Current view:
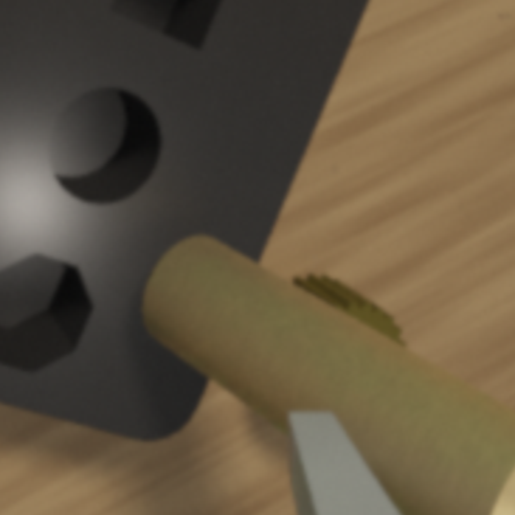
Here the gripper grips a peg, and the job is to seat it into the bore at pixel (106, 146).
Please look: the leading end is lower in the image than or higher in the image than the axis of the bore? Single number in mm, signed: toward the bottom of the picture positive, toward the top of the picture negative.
21.6
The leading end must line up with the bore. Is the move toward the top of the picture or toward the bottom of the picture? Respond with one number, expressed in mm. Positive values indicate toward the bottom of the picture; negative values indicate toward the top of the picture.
-21.6
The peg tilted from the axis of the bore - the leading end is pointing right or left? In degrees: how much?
Left, 19 deg
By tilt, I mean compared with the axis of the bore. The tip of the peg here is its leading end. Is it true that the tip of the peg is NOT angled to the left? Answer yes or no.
no
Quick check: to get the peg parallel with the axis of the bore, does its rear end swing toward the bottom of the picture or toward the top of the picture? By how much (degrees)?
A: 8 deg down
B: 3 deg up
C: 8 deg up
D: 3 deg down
C
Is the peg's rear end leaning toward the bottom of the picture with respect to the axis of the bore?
Yes
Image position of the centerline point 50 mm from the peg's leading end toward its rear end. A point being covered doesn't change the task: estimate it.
(472, 474)
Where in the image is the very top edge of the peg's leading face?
(181, 243)
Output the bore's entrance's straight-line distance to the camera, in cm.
14.0 cm
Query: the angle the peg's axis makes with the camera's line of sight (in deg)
51 deg
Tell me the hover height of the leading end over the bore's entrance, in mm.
3.5 mm
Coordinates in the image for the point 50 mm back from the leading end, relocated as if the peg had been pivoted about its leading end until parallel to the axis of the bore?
(368, 462)
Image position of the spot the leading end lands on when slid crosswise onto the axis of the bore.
(113, 151)
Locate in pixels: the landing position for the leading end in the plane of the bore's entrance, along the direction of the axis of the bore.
(168, 275)
